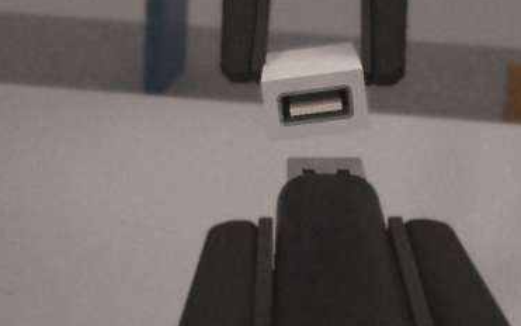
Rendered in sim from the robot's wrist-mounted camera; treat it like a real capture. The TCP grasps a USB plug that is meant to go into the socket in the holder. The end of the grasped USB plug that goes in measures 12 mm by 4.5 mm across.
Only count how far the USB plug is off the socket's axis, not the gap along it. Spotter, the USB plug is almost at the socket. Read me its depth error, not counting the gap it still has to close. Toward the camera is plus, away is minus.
-5 mm
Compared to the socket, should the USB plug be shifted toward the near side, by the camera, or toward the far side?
Toward the near side, 5 mm.
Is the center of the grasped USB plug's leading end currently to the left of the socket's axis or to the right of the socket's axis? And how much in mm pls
0 mm
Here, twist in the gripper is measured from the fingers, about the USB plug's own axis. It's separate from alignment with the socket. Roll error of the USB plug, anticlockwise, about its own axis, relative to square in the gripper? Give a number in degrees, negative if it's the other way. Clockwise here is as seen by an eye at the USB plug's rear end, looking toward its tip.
0
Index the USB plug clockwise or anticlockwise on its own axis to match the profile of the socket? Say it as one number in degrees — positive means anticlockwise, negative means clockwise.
8
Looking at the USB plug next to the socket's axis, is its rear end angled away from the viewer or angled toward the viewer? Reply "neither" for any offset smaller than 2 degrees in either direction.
neither
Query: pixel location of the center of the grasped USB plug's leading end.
(324,170)
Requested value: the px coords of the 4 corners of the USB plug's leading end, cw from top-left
(286,156), (361,157), (361,184), (286,184)
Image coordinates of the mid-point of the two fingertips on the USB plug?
(329,237)
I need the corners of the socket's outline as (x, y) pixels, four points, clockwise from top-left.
(280,96), (347,88), (350,114), (283,123)
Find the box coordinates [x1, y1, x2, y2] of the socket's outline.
[280, 88, 350, 123]
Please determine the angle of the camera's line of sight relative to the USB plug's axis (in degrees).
23
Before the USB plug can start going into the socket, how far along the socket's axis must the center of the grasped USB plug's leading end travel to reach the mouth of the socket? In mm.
18 mm
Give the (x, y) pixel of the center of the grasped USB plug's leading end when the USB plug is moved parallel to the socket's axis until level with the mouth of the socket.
(319,134)
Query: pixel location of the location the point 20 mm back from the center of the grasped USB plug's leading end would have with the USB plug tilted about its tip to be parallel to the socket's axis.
(331,228)
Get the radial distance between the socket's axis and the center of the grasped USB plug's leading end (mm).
5
